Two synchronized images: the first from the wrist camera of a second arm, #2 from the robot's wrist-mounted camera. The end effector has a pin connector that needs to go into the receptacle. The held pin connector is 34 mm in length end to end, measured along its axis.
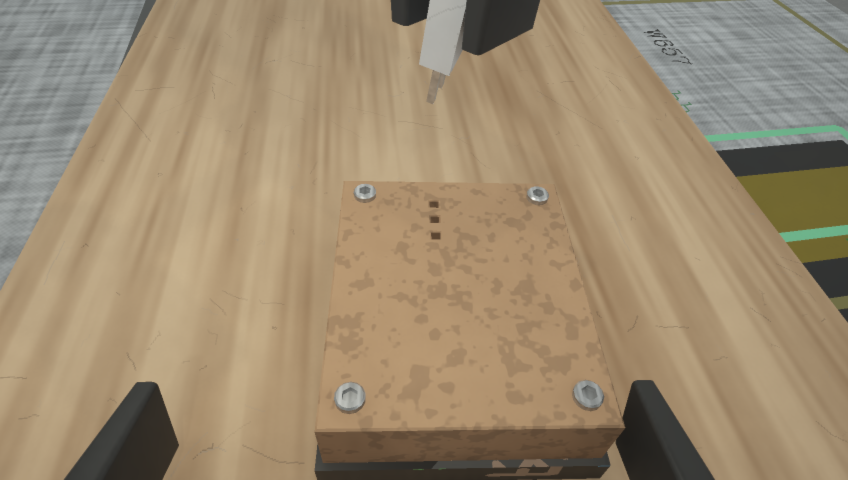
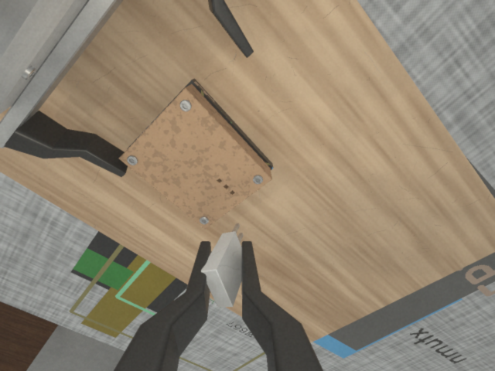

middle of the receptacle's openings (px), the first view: (435, 218)
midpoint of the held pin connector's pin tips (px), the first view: (439, 84)
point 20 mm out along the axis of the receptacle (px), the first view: (440, 149)
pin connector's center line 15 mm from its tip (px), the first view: (452, 25)
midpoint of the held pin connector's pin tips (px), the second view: (241, 234)
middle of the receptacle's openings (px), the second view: (225, 187)
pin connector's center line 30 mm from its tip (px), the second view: (220, 281)
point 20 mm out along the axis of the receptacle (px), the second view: (222, 208)
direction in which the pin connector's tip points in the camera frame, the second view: [0.25, -0.35, 0.90]
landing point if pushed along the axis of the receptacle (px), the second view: (242, 202)
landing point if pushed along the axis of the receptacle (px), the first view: (432, 179)
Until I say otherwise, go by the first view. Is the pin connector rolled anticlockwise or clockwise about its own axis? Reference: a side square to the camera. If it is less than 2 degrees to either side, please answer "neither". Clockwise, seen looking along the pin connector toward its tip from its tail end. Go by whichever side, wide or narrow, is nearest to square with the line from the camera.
clockwise
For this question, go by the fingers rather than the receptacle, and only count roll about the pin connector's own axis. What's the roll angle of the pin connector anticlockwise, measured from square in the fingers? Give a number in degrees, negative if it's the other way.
20
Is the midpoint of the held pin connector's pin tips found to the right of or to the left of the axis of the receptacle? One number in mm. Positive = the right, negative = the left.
-1.3
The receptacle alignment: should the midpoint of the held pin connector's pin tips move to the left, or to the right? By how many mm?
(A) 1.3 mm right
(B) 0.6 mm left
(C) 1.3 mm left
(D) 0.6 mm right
A
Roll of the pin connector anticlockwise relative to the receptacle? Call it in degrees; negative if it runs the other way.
-21
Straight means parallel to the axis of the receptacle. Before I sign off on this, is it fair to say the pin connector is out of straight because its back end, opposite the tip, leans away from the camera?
No
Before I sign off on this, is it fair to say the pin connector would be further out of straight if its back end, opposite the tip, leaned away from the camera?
No
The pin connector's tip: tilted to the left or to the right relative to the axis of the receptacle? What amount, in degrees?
left, 7 degrees
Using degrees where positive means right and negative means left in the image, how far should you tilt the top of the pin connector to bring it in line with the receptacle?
-7°
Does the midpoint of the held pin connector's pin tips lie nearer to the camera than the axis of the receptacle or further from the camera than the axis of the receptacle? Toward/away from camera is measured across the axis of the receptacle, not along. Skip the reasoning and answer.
further
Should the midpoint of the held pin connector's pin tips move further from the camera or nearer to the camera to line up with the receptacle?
nearer
